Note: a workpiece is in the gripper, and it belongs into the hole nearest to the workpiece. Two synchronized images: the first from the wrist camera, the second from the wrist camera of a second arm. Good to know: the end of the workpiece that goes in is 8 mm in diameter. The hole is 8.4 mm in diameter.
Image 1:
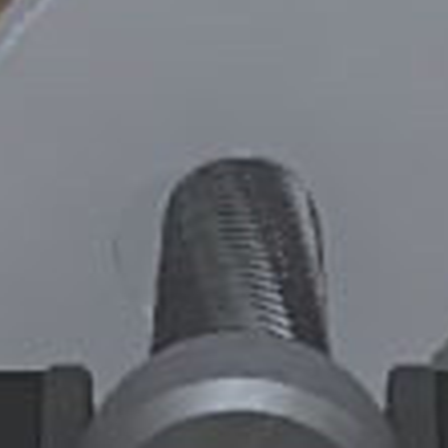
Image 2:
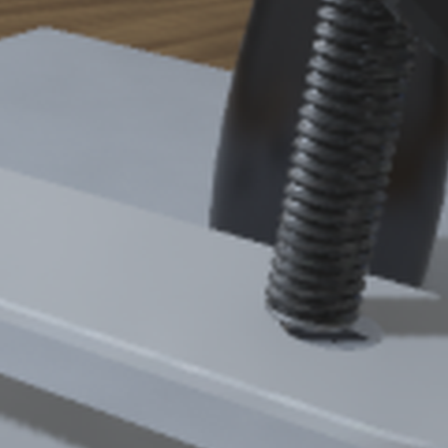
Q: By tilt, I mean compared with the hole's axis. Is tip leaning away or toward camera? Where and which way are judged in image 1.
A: toward
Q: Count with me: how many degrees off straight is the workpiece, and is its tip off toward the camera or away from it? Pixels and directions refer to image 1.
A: 2 degrees, toward the camera.
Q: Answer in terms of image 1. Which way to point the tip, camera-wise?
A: Away from the camera.
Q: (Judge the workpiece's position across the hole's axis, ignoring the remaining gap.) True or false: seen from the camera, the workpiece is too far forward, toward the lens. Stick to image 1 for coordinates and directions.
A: True
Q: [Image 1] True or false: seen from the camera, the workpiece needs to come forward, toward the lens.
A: False
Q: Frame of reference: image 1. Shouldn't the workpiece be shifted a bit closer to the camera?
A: No
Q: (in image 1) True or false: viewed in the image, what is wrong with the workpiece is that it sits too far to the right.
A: True
